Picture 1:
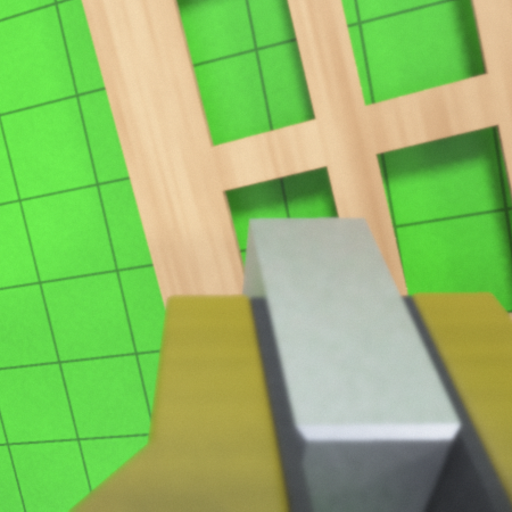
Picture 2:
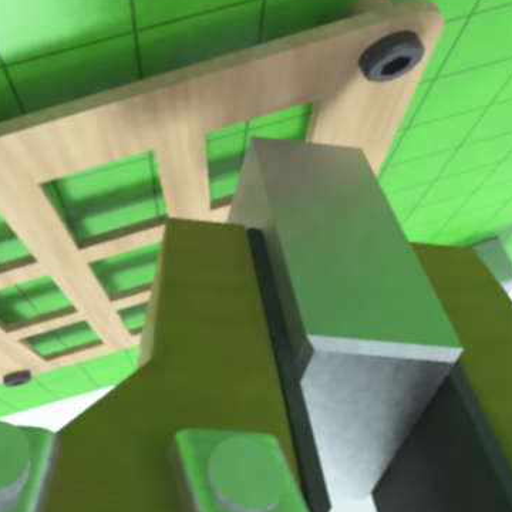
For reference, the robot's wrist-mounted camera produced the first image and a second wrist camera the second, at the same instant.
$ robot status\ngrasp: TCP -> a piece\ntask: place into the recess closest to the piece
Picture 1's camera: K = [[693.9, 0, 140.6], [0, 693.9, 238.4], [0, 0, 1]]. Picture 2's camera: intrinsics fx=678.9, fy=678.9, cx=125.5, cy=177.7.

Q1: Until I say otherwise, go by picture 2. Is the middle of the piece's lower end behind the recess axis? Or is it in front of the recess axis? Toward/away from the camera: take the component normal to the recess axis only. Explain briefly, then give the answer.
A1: Picture 2: leading end at (279, 213), recess at (259, 161)
Picture 1: leading end at (293, 290), recess at (294, 264)
Let g be the gap along the axis, d the offset away from picture 2's camera, and s the offset to the right in picture 2
s ≈ -0.1 mm
In picture 2 it looks 6.6 mm out along the axis: 0.91 g + 0.41 d = 6.6
In picture 1 it looks 2.8 mm out along the axis: 0.25 g - 0.66 d + 0.71 s = 2.8
Solving: g = 7.9 mm, d = -1.4 mm
Final answer: in front

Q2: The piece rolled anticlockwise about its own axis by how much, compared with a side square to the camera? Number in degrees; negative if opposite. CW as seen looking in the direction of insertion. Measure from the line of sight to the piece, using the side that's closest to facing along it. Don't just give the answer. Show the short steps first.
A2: Across its leading end, its midline runs from (234, 209) to (323, 218)
Square to the camera, that would run from (234, 225) to (324, 201)
So it's rolled about 27° clockwise
Final answer: -27

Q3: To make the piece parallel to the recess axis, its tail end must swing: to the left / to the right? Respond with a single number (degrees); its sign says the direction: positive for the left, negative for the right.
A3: -4

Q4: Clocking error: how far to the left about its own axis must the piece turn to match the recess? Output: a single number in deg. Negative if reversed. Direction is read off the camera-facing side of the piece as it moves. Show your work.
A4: Across its leading end, its midline runs from (234, 209) to (323, 218)
Matched to the recess, that would run from (233, 221) to (325, 206)
So it's rolled about 19° to the right
Final answer: 19

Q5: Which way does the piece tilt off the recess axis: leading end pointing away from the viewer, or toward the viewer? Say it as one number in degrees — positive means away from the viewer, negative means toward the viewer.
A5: 30

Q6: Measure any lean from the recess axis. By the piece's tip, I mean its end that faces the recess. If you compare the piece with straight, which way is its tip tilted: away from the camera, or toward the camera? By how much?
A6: Away from the camera, 30 degrees
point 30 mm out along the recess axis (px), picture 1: (259, 343)
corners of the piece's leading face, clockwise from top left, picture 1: (255, 220), (354, 219), (327, 350), (241, 350)
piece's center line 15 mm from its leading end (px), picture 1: (320, 387)
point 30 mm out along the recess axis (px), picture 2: (356, 404)
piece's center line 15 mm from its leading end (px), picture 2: (306, 308)
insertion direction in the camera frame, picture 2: [-0.25, -0.86, 0.44]
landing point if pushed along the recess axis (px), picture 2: (256, 157)
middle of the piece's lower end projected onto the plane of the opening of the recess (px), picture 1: (300, 273)
